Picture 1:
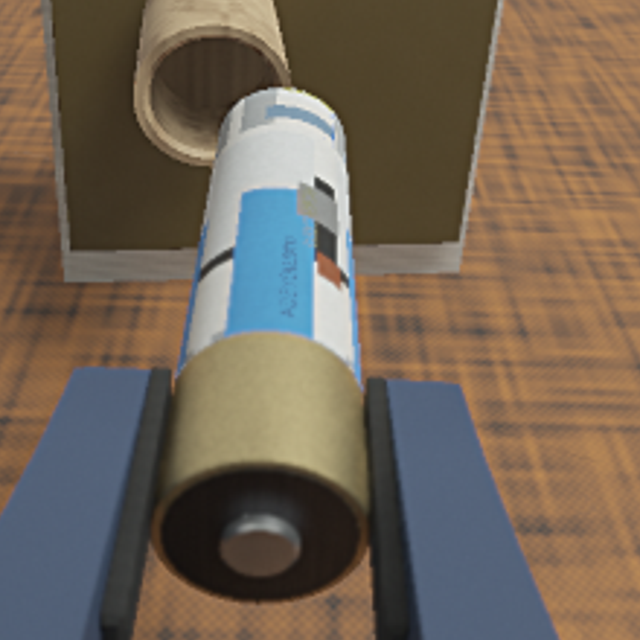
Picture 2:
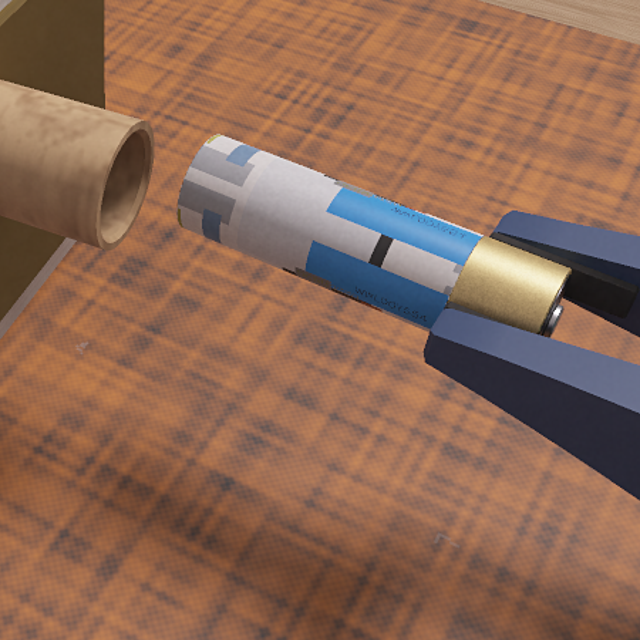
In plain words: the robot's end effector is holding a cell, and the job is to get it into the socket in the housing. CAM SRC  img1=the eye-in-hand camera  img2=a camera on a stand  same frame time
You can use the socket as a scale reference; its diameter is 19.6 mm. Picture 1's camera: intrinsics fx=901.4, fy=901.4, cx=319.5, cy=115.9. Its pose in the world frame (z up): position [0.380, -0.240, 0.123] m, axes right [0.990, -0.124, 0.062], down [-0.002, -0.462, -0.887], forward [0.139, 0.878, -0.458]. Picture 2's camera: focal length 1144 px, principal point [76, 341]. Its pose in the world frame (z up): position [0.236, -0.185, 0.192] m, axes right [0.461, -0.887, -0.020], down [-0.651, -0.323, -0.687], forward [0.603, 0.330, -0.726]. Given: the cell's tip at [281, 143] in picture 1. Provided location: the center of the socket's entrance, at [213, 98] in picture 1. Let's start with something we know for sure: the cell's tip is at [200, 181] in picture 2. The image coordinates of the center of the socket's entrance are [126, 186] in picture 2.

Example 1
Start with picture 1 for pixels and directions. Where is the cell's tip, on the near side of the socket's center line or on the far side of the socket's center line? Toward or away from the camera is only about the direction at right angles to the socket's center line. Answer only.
Far side
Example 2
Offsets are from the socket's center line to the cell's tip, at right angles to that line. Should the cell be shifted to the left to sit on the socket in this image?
Yes
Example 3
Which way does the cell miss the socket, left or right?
right
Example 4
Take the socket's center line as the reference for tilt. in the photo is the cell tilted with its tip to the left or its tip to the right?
right
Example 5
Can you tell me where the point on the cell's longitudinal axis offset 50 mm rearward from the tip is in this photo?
[267, 401]
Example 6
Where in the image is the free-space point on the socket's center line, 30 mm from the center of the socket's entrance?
[218, 206]
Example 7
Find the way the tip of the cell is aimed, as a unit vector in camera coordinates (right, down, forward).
[-0.01, -0.47, 0.88]
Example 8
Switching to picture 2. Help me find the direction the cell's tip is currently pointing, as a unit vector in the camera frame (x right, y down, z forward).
[-0.83, -0.41, 0.38]
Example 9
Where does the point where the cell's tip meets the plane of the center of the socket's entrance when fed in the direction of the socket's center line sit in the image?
[148, 165]
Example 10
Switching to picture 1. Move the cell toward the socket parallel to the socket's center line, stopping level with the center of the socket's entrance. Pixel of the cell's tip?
[275, 110]
